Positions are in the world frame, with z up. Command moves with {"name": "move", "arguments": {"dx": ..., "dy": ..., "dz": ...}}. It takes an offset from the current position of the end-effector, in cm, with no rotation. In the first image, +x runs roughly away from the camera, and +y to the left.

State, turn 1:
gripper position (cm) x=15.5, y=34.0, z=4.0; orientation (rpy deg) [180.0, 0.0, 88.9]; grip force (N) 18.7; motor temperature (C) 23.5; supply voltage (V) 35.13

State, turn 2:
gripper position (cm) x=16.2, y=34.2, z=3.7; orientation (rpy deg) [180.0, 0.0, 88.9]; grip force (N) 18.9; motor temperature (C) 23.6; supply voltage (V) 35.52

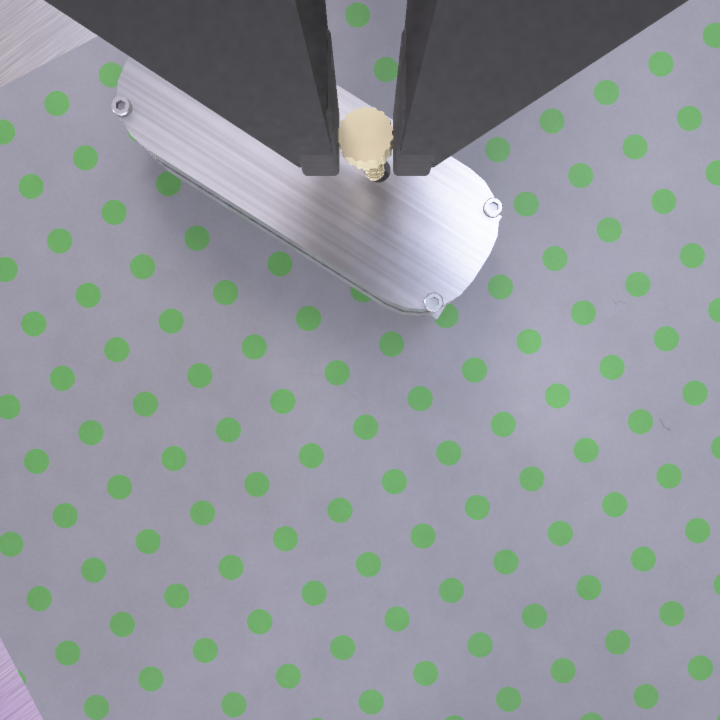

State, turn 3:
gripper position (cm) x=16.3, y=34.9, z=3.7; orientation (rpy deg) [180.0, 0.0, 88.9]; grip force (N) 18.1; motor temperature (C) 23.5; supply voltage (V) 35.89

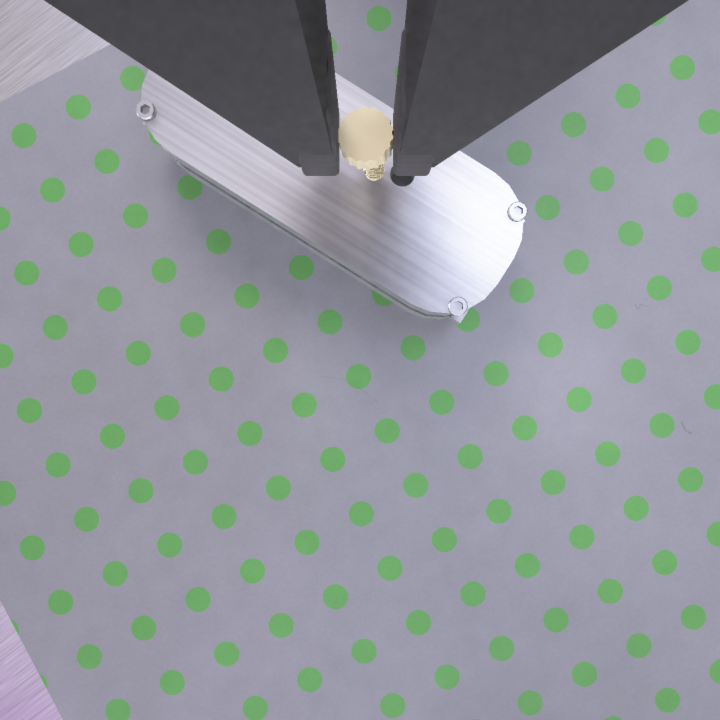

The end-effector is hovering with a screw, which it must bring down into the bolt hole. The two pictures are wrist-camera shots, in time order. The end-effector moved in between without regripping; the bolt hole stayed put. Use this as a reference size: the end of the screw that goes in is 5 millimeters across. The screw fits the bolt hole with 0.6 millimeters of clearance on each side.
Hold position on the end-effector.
{"name": "move", "arguments": {"dx": 0.0, "dy": 0.0, "dz": 0.0}}
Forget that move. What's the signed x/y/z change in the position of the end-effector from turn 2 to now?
x=0.1, y=0.7, z=0.0
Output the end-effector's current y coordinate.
34.9 cm
